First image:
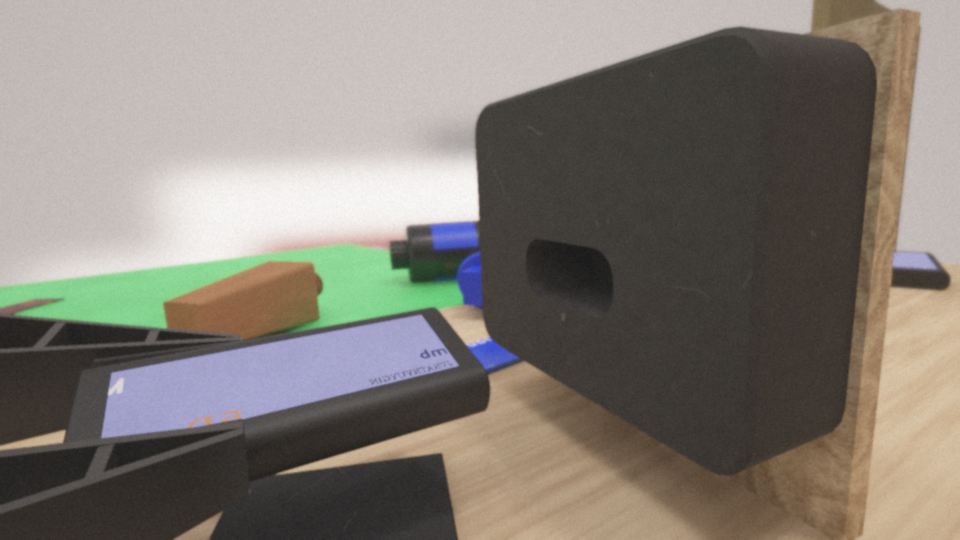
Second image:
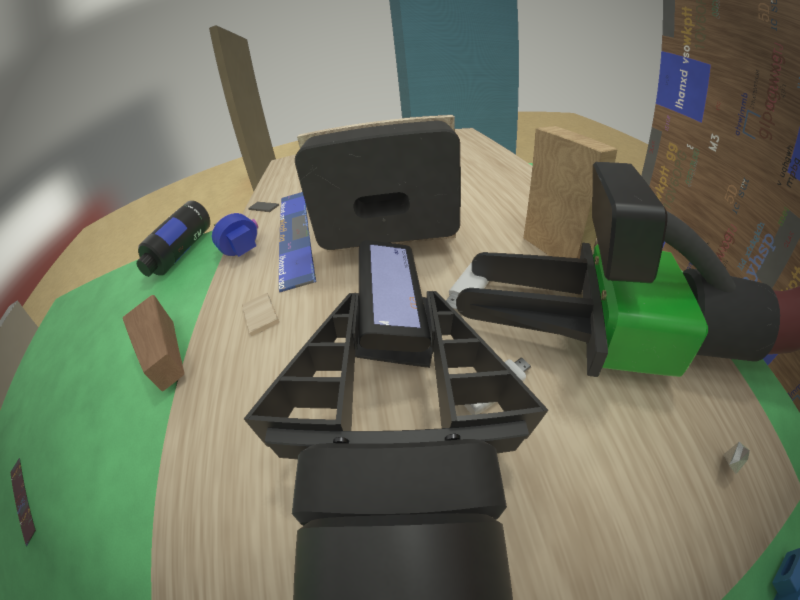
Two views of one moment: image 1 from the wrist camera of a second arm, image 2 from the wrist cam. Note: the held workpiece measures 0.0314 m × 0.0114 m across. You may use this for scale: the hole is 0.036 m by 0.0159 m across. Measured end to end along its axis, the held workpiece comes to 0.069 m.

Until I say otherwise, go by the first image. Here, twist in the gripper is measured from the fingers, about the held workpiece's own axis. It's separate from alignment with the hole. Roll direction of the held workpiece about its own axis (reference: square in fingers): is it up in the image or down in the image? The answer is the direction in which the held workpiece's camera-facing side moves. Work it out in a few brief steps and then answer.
Across its tip, its midline runs from [455, 373] to [459, 335]
Square in the fingers, that would run from [457, 375] to [456, 333]
So it's rolled about 13° down in the image
Final answer: Down
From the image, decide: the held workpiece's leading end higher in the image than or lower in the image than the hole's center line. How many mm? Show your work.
Tip at [457, 354], hole at [564, 274]
Gap along the axis ≈ 29.6 mm
Pushed straight in, it lands at [564, 332]
Its miss has a component of 56.6 px down in the image
Scale that way ≈ 4.03 px/mm
Offset = 56.6 / 4.03 = 14.0 mm
Final answer: 14.0 mm lower
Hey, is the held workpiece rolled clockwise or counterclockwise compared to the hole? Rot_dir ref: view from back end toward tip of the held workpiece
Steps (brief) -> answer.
Across its tip, its midline runs from [455, 373] to [459, 335]
Matched to the hole, that would run from [458, 376] to [455, 332]
So it's rolled about 18° clockwise
Final answer: Clockwise
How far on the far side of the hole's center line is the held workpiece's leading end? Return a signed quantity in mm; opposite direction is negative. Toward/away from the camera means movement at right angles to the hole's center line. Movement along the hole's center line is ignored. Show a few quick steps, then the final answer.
The first image: tip at [457, 354], hole at [564, 274]
The second image: tip at [385, 250], hole at [381, 205]
Let g be the gap along the axis, d the offset away from the first image's camera, and s the offset downward in the first image
s ≈ 14.0 mm
In the first image it looks 26.4 mm out along the axis: 0.82 g + 0.57 d - 0.04 s = 26.4
In the second image it looks 1.7 mm across the axis (right is positive): -0.91 d + 0.41 s = 1.7
Solving: g = 29.8 mm, d = 4.4 mm
Final answer: 4.4
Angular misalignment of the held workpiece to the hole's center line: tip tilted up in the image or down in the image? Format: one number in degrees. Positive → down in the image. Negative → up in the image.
-1
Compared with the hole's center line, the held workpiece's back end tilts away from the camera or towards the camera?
Towards
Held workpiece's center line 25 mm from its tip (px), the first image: [347, 380]
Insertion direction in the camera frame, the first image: [0.90, -0.12, 0.43]
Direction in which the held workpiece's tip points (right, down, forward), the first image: [0.88, -0.13, 0.46]
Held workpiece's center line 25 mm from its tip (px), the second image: [388, 277]
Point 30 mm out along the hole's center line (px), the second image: [382, 229]
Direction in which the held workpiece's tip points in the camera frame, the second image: [-0.10, -0.69, 0.72]
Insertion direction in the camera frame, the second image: [-0.06, -0.69, 0.73]
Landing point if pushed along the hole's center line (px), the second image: [384, 225]
